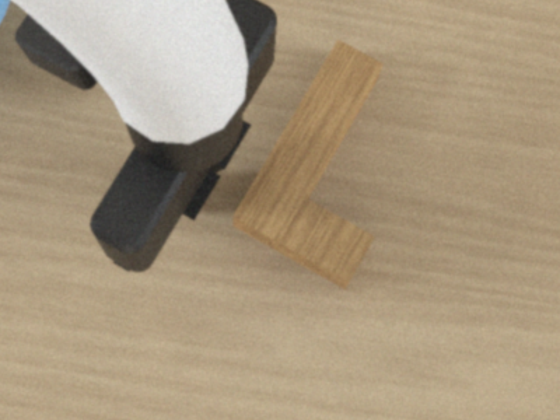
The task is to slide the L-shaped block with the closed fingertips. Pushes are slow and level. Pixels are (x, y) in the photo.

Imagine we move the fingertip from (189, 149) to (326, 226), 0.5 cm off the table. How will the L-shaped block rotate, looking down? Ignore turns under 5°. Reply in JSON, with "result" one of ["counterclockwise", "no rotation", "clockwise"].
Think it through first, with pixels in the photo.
In the photo, it goes mostly right.
The center of mass is at (312, 171). Projected to the push's height, it's at (311, 175).
The push's line passes below the center of mass.
Pushing right, below the center of mass, turns it counterclockwise.
Answer: {"result": "counterclockwise"}
